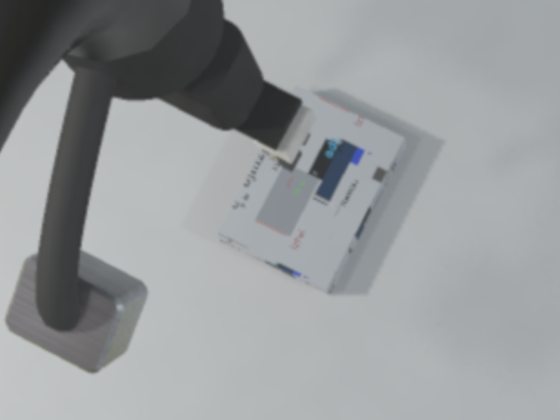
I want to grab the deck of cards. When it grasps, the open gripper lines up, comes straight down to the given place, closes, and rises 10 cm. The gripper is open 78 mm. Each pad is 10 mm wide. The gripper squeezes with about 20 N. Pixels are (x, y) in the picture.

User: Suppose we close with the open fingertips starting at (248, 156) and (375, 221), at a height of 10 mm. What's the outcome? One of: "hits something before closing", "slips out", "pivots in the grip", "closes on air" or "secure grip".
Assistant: secure grip
